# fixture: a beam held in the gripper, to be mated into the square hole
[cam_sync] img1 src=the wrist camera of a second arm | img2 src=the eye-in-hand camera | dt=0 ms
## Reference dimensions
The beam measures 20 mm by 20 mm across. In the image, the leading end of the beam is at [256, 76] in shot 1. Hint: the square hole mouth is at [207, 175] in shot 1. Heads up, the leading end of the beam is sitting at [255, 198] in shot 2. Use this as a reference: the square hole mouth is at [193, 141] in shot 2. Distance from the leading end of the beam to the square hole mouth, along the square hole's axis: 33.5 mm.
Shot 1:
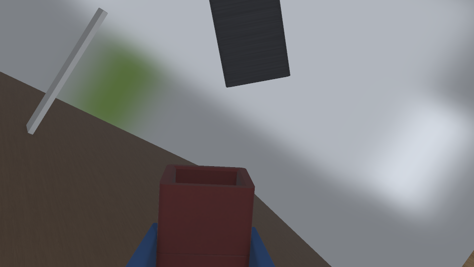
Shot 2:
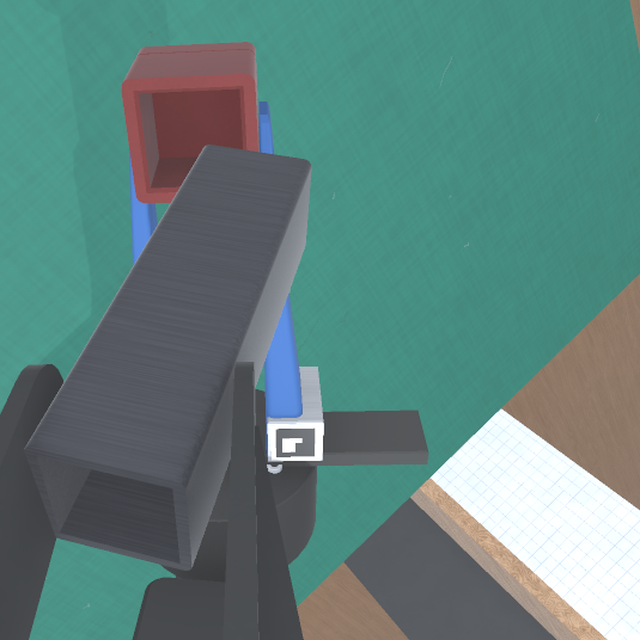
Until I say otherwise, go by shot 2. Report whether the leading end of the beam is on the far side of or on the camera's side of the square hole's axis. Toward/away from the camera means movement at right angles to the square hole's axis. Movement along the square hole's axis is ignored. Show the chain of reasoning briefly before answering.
Shot 2: tip at [255, 198], square hole at [193, 141]
Shot 1: tip at [256, 76], square hole at [207, 175]
Let g be the gap along the axis, d the offset away from shot 2's camera, and s the offset to the right in shot 2
s ≈ 13.8 mm
In shot 2 it looks 7.5 mm out along the axis: 0.34 g + 0.93 d - 0.11 s = 7.5
In shot 1 it looks 32.8 mm out along the axis: 0.97 g - 0.23 d - 0.03 s = 32.8
Solving: g = 33.6 mm, d = -2.6 mm
Final answer: camera's side
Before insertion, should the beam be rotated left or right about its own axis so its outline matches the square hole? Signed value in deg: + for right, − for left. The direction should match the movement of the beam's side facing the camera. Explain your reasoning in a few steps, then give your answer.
Across its tip, its midline runs from [204, 190] to [308, 207]
Matched to the square hole, that would run from [204, 194] to [308, 203]
So it's rolled about 5° right
Final answer: -5
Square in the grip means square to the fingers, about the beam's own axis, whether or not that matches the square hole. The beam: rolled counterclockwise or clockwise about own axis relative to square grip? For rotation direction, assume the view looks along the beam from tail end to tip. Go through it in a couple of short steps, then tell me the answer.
Across its tip, its midline runs from [204, 190] to [308, 207]
Square in the fingers, that would run from [204, 192] to [308, 205]
So it's rolled about 2° clockwise
Final answer: clockwise
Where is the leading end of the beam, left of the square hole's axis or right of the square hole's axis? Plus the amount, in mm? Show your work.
Tip at [255, 198], square hole at [193, 141]
Gap along the axis ≈ 33.5 mm
Pushed straight in, it lands at [256, 137]
Its miss has a component of 62.4 px right
Scale that way ≈ 4.51 px/mm
Offset = 62.4 / 4.51 = 13.8 mm
Final answer: 13.8 mm right
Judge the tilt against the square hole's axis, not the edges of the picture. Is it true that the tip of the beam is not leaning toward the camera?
No
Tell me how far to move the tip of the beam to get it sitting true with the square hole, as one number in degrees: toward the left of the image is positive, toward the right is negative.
13°
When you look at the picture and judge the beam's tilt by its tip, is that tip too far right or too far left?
The tip is too far right.
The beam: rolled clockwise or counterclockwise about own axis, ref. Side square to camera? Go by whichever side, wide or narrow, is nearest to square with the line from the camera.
counterclockwise
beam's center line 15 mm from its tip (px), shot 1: [248, 29]
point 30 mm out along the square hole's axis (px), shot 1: [212, 84]
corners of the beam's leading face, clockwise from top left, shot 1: [226, 76], [282, 66], [291, 76], [225, 87]
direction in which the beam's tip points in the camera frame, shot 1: [0.18, 0.93, 0.31]
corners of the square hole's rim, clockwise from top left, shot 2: [137, 94], [239, 90], [244, 185], [149, 189]
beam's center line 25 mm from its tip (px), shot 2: [216, 283]
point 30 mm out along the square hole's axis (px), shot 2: [181, 196]
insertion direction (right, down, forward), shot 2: [0.01, -0.54, 0.84]
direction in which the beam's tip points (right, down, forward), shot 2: [0.26, -0.67, 0.70]
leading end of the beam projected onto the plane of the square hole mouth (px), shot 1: [249, 176]
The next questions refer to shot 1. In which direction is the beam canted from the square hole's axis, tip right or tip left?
right
